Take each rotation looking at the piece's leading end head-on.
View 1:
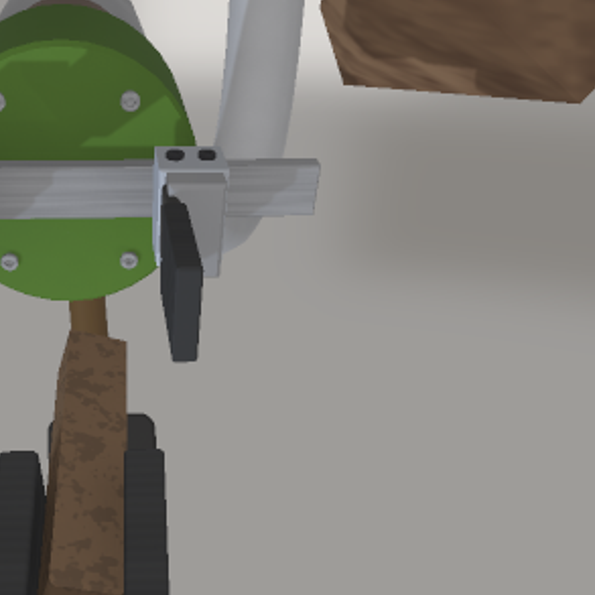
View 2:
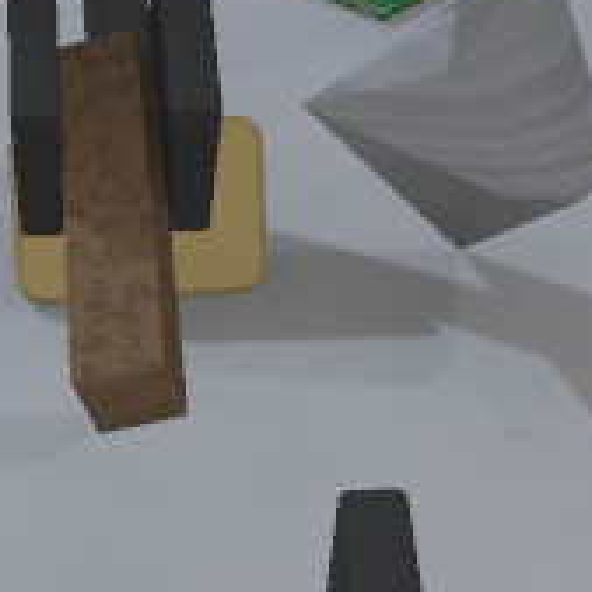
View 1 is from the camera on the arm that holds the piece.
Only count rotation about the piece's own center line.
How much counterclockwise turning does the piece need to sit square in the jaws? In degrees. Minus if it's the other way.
-17
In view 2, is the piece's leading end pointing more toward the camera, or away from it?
toward
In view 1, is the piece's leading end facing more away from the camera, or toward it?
away
